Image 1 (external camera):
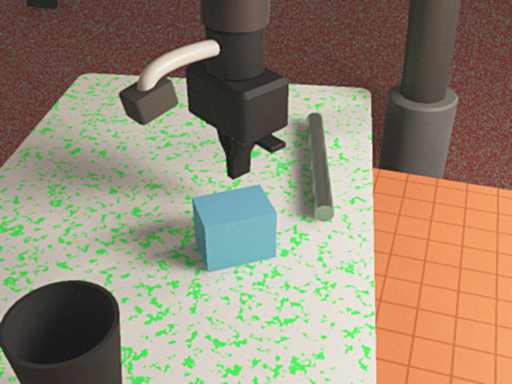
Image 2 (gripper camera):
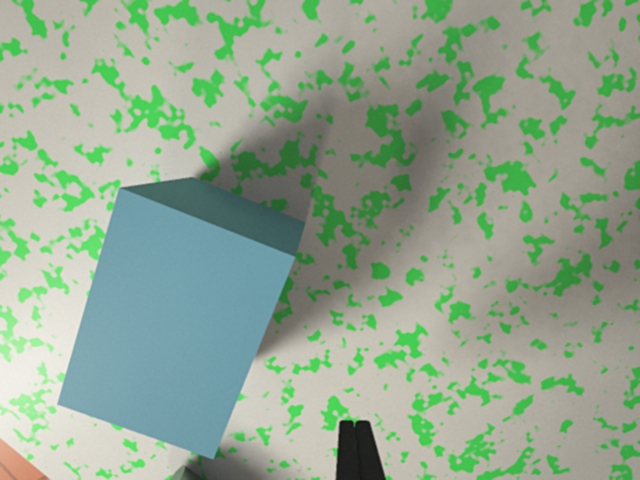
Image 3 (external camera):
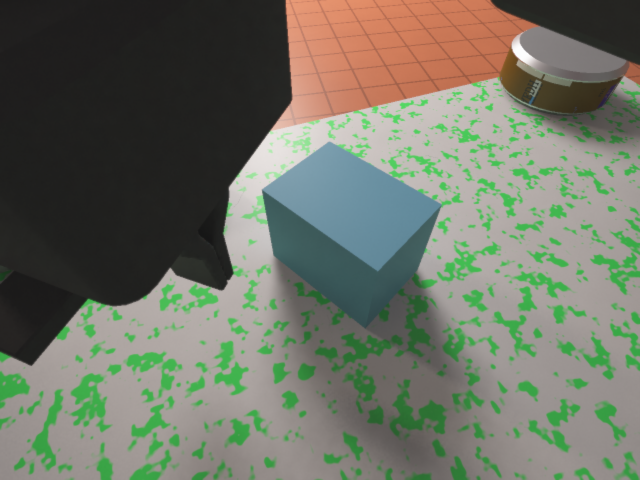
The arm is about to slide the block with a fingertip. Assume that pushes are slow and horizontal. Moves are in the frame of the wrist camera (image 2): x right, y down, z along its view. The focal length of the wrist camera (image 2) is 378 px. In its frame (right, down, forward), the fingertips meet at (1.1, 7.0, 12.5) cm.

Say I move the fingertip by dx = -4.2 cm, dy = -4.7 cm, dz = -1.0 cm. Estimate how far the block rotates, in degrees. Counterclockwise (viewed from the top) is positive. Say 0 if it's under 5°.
22

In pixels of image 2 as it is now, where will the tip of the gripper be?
(218, 313)
